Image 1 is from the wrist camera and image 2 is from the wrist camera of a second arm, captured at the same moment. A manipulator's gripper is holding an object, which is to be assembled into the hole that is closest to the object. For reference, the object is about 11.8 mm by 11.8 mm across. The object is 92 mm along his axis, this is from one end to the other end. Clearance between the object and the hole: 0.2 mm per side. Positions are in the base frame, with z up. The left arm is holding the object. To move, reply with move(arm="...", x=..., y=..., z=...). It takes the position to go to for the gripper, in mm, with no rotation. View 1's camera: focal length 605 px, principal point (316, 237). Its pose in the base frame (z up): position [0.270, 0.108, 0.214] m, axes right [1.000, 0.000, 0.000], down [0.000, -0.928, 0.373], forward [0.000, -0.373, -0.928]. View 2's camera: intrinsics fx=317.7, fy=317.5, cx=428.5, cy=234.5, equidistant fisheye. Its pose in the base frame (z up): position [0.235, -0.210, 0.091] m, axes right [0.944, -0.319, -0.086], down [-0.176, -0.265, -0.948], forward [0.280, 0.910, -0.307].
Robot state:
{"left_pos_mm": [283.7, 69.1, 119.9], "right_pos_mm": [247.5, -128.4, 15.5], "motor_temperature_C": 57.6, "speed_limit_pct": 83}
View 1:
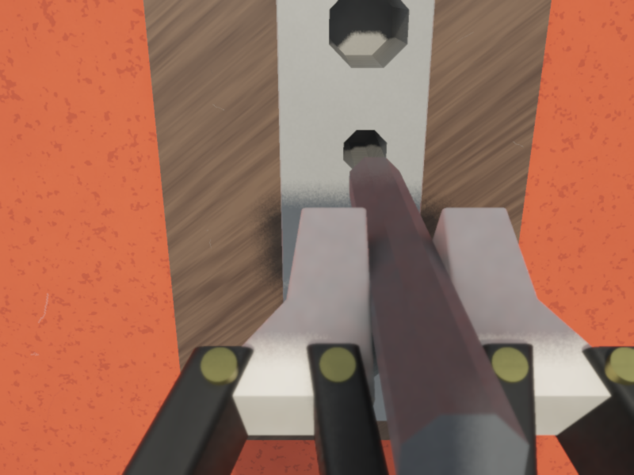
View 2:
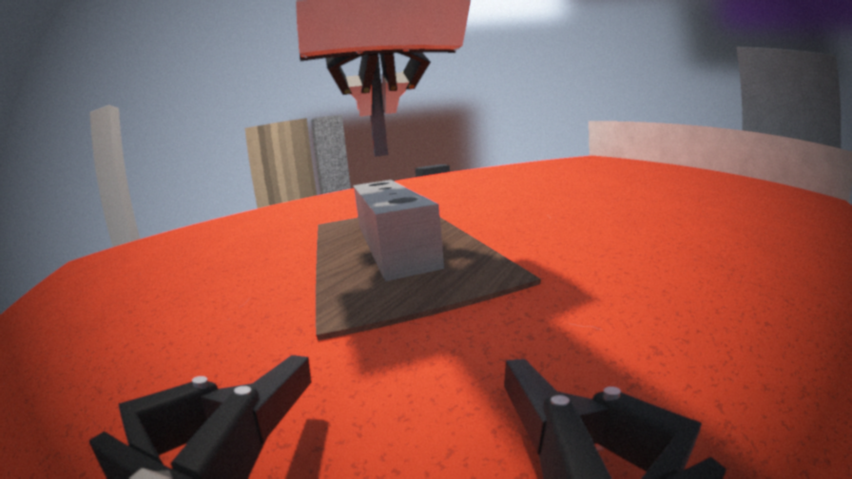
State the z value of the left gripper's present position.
119.9
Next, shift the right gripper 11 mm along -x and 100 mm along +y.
move(arm="right", x=236.5, y=-28.4, z=15.5)
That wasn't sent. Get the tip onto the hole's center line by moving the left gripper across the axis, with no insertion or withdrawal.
move(arm="left", x=283.7, y=69.1, z=119.9)
